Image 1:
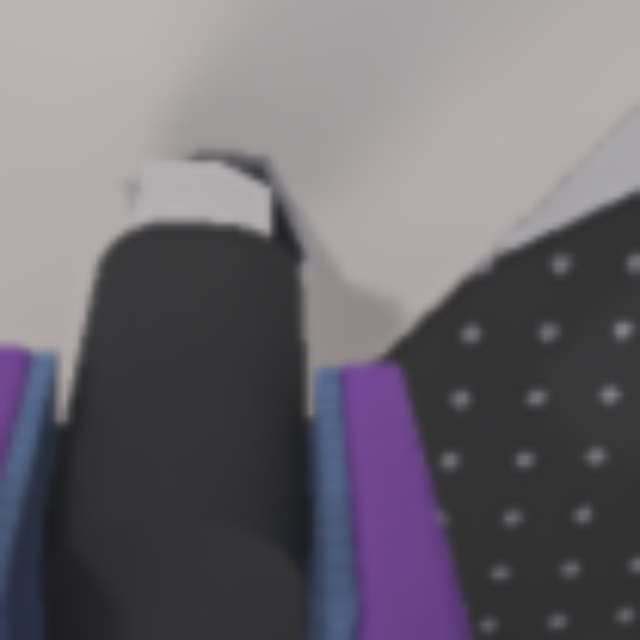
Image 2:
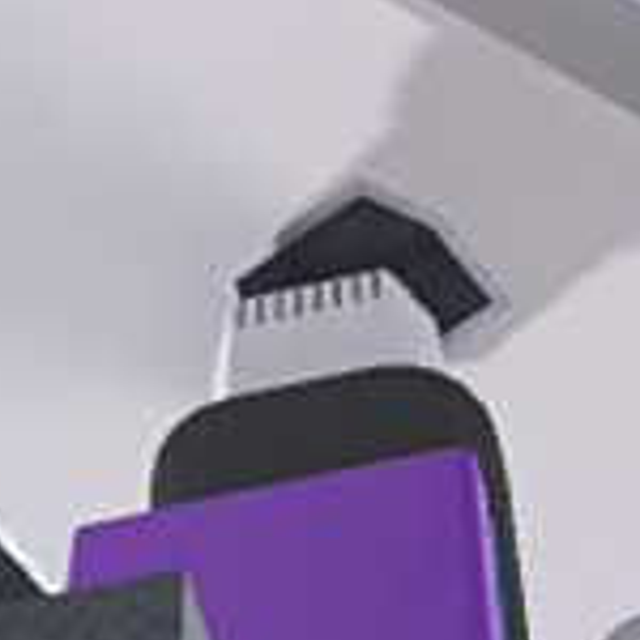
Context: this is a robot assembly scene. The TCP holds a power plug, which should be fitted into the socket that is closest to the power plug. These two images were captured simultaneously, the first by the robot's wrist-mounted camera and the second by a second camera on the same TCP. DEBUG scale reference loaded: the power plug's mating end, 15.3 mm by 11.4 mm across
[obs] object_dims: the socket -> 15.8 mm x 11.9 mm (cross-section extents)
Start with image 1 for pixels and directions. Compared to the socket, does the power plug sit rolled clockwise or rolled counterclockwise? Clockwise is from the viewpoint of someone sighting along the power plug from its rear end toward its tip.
Clockwise

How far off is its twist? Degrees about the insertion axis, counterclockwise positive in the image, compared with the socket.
-25.0

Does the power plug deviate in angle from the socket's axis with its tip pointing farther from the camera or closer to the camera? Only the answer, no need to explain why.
Closer

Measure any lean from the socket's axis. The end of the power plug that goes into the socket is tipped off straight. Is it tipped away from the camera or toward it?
toward

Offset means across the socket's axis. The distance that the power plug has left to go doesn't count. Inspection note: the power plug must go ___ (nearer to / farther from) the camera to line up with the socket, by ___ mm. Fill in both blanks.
Farther from, 2 mm

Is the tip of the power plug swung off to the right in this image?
Yes.

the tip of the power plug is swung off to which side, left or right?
right
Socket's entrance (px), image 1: [226, 234]
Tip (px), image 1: [205, 233]
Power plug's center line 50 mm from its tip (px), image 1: [174, 609]
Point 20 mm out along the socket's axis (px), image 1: [238, 338]
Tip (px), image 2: [327, 356]
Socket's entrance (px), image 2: [350, 300]
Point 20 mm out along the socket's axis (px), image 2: [330, 438]
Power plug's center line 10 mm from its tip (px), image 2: [330, 432]
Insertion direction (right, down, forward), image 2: [0.07, -0.46, 0.89]
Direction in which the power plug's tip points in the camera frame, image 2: [-0.02, -0.51, 0.86]
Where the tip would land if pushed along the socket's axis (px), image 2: [331, 332]
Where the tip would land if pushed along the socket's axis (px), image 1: [204, 217]

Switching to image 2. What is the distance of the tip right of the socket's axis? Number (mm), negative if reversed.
-1

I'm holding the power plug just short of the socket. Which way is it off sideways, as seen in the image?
Left.
